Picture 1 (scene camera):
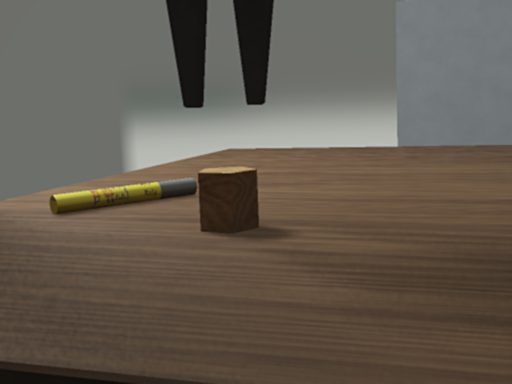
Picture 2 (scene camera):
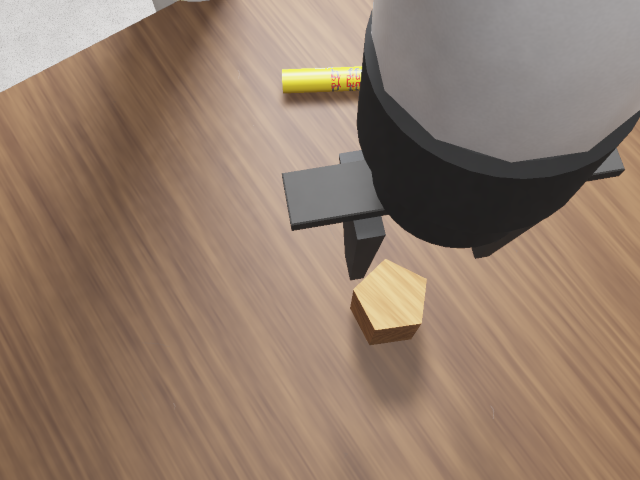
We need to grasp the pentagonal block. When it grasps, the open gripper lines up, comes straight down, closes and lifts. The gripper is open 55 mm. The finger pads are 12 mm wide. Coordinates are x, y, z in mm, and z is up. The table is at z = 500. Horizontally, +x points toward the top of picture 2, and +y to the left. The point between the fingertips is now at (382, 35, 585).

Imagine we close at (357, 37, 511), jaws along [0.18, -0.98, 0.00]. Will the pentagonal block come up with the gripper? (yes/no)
yes
